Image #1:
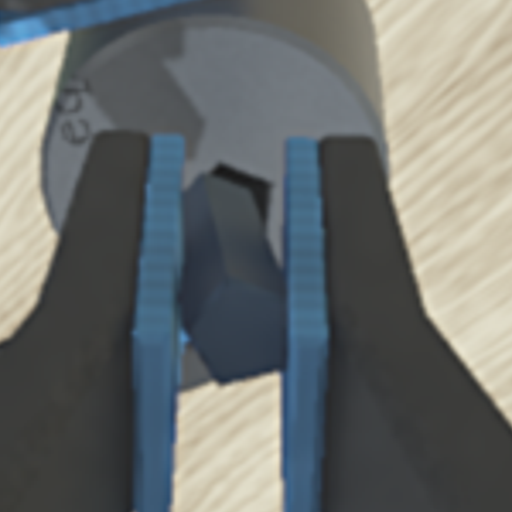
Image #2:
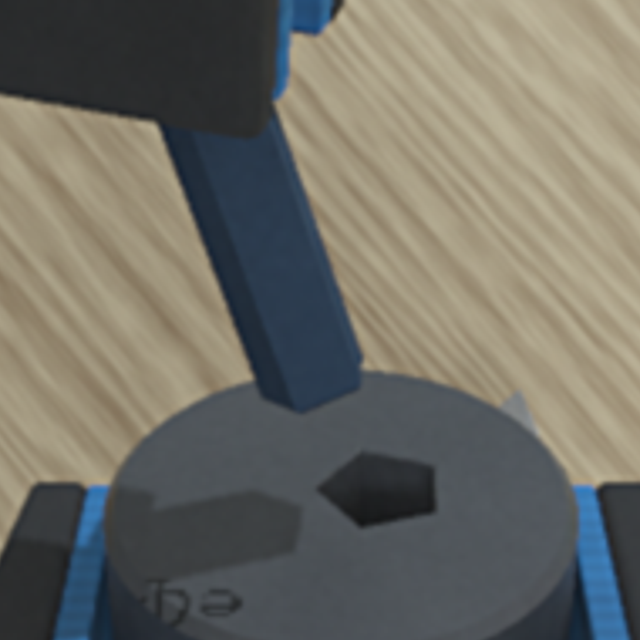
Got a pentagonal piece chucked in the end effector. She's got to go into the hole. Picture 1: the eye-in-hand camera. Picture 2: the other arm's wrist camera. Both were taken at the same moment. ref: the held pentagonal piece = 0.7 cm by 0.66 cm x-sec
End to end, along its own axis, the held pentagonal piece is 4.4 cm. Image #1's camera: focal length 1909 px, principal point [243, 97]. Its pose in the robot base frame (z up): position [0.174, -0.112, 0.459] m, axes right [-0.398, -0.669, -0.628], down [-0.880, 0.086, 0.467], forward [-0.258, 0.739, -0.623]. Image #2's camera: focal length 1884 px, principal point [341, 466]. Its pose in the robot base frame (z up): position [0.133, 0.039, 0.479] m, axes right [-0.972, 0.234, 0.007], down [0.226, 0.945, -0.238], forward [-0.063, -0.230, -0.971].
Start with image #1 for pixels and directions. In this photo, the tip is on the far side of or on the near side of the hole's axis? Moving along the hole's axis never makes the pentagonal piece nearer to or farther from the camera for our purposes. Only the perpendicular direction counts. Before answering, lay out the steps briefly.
Image #1: tip at [211, 212], hole at [230, 205]
Image #2: tip at [318, 388], hole at [381, 487]
Let g be the gap along the axis, d the offset away from image #1's camera, and s the offset to the right in image #1
s ≈ -1.6 mm
In image #1 it looks 0.7 mm out along the axis: 0.49 g + 0.87 d + 0.01 s = 0.7
In image #2 it looks 6.1 mm out along the axis: 0.79 g - 0.16 d + 0.59 s = 6.1
Solving: g = 8.2 mm, d = -3.8 mm
Final answer: Near side
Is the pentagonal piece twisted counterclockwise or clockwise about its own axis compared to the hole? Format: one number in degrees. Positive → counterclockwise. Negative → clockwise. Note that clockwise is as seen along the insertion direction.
0
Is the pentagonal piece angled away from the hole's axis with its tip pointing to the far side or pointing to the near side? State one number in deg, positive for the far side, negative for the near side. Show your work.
If it were straight, the pentagonal piece would be seen about 29° from end-on
It's seen about 10° from end-on
Its rear end leans 29 - 10 = 19° to the near side, so its tip points to the far side
Final answer: 19
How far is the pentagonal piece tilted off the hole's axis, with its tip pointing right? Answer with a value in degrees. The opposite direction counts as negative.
-3
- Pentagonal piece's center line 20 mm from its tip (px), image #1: [223, 259]
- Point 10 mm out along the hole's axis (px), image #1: [227, 263]
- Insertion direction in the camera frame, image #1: [0.02, -0.43, 0.90]
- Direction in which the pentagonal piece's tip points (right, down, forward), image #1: [-0.06, -0.11, 0.99]
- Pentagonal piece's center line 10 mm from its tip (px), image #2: [266, 244]
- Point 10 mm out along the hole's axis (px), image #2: [383, 359]
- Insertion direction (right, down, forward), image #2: [0.00, 0.80, 0.60]
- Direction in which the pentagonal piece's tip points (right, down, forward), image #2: [0.31, 0.84, 0.45]
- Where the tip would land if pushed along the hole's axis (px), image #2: [319, 491]
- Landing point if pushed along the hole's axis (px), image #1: [215, 166]
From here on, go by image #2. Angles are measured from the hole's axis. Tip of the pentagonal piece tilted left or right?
Right
